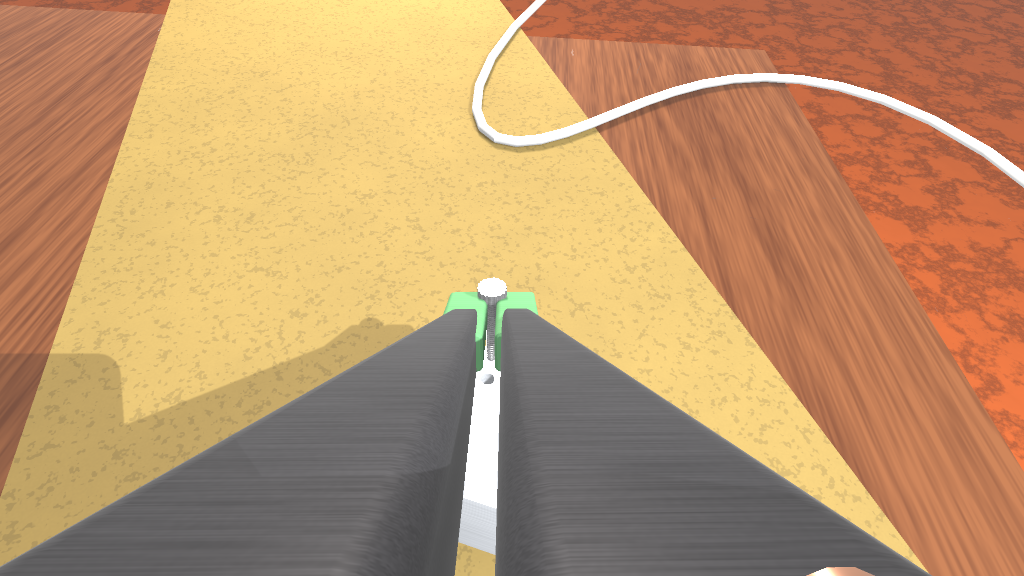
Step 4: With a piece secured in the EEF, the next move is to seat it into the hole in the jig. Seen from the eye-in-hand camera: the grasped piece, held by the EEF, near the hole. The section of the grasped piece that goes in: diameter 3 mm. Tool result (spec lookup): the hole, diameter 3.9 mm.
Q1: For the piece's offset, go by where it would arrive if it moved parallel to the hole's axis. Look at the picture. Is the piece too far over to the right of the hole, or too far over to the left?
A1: right
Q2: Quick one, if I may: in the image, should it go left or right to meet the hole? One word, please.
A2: left
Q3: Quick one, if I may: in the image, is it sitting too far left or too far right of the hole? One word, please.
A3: right
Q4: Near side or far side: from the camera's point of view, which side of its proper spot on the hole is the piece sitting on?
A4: Far side
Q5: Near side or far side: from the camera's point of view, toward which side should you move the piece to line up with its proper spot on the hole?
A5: Near side
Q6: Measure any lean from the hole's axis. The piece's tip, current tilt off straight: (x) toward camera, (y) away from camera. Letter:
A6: x
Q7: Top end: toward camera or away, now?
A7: away
